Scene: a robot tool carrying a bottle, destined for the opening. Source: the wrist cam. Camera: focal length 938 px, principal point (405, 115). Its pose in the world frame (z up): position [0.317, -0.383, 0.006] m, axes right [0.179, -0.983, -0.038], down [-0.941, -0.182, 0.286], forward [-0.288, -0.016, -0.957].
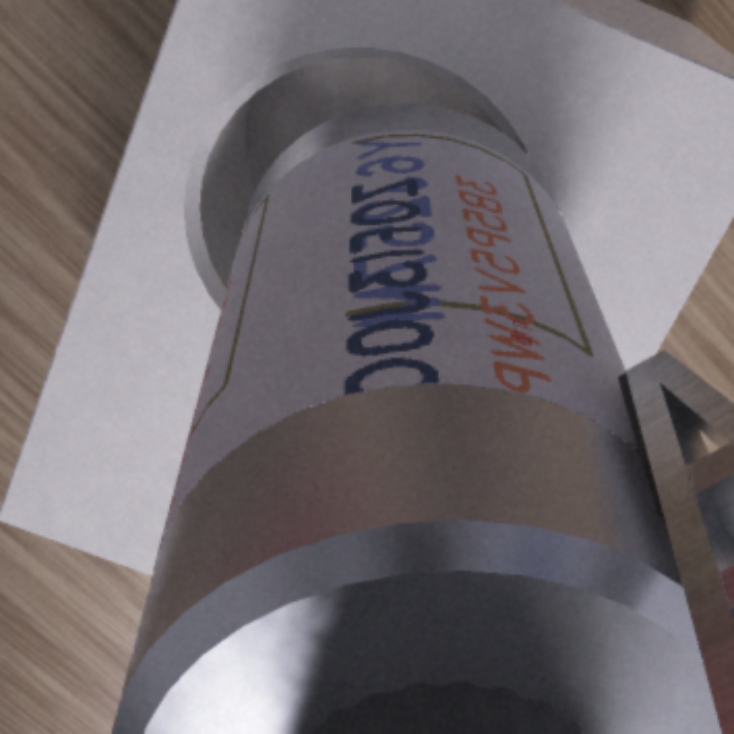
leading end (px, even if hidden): (402, 246)
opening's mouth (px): (361, 222)
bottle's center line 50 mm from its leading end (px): (420, 503)
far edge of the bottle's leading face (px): (382, 364)
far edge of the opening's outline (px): (341, 366)
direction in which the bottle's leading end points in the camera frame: [-0.04, -0.37, 0.93]
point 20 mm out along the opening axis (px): (348, 284)
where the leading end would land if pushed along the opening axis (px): (403, 238)
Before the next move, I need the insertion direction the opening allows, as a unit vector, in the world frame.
[0.00, 0.00, -1.00]
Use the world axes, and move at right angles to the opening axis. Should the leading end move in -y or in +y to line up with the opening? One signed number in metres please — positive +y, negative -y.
+0.006
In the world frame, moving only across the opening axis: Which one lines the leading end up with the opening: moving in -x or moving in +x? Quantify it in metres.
+x, 0.001 m
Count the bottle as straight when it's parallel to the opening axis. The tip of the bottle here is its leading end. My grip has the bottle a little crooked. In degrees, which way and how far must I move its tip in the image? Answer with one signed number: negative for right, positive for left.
-4.9°
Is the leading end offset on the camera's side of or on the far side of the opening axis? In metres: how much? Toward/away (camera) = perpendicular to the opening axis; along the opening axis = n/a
far side, 0.002 m
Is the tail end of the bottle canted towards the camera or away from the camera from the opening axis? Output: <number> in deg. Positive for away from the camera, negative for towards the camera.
+4.2
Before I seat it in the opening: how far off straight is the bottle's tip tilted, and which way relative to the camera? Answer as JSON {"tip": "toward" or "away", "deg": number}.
{"tip": "toward", "deg": 4.2}
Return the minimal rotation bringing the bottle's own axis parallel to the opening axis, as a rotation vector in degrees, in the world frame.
[-5, 4, 0]
